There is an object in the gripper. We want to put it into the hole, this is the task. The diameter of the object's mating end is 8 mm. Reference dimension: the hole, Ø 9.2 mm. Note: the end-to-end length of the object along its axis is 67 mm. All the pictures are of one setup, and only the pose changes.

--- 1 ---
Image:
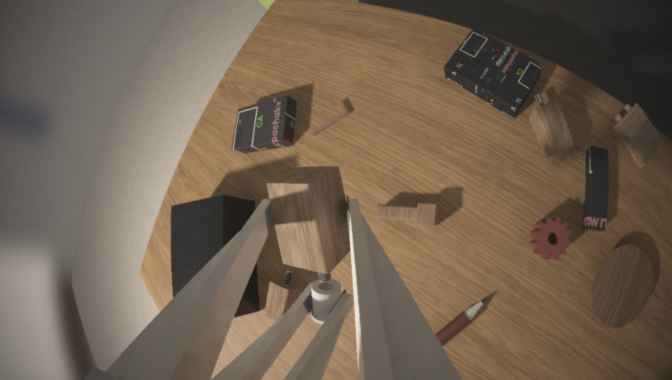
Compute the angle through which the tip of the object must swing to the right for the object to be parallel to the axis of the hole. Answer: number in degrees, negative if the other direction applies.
-8.3
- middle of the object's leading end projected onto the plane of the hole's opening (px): [325, 287]

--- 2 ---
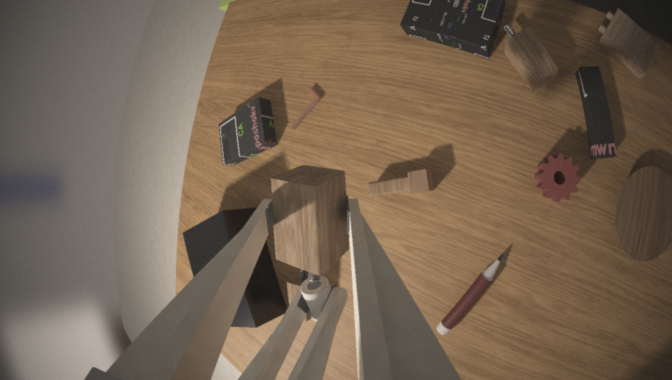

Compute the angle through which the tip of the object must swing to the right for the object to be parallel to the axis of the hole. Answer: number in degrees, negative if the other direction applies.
14.5
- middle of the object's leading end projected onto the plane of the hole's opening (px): [316, 282]

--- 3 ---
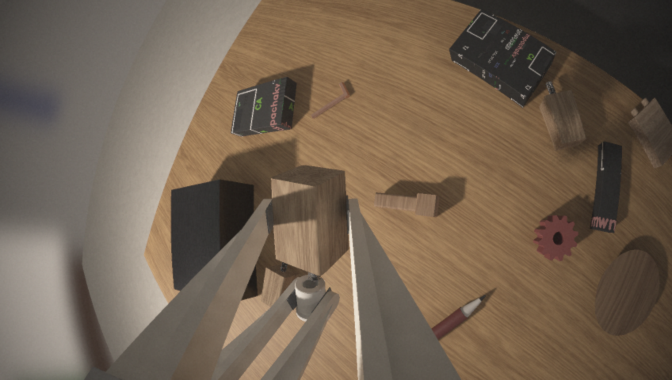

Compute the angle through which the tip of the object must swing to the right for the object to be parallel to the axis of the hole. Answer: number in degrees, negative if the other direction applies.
0.1
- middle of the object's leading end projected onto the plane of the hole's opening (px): [314, 278]

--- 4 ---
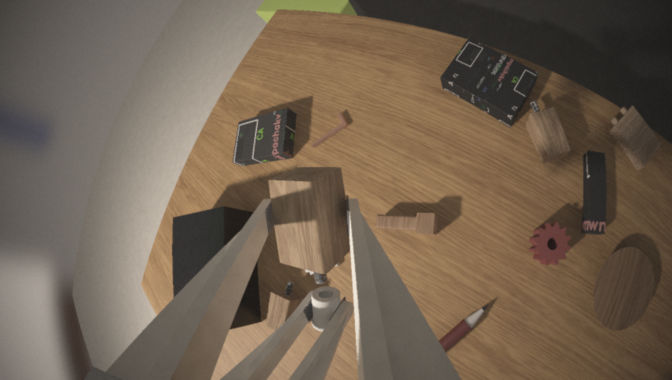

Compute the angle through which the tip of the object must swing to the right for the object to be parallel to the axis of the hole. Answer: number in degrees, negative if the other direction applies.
-4.7
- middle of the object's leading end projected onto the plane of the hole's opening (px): [322, 296]

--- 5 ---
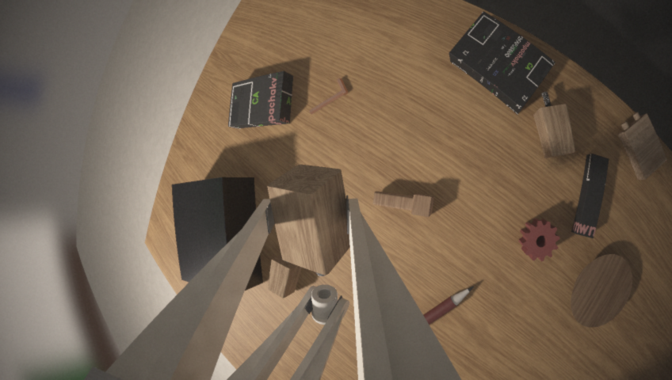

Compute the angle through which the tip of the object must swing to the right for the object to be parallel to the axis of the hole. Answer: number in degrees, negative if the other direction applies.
-5.5
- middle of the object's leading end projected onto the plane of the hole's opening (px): [324, 297]

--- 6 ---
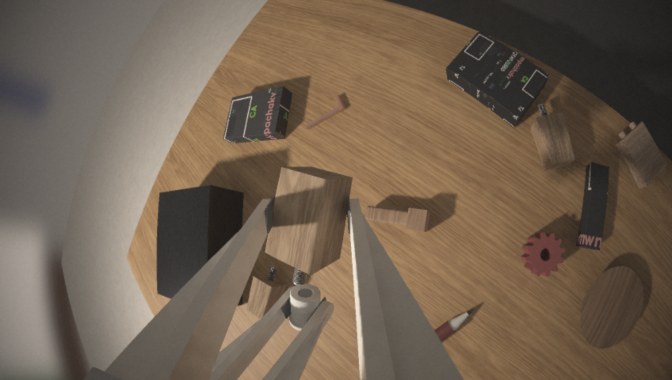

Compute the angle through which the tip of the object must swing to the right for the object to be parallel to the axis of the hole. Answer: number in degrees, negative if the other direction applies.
8.9
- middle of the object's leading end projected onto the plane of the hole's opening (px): [299, 291]

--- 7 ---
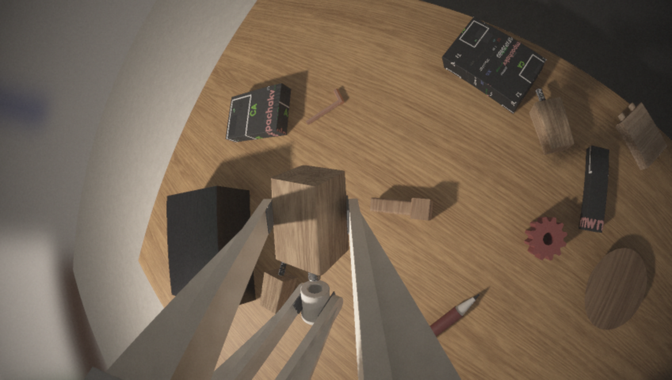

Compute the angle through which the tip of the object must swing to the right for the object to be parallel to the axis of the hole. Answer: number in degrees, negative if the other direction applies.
0.0
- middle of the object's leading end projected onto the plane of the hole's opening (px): [315, 288]

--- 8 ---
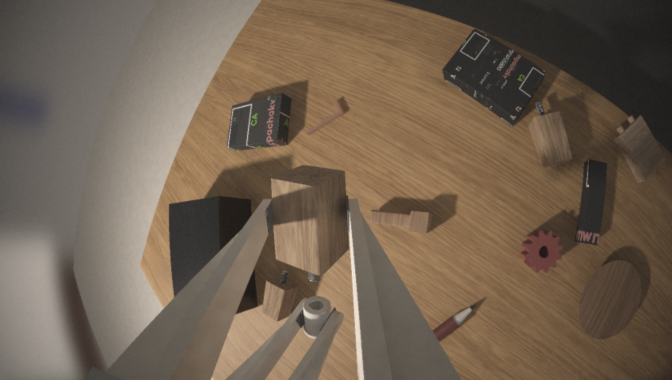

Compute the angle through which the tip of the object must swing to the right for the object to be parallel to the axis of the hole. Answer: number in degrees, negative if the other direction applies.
0.0
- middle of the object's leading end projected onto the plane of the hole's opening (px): [316, 304]
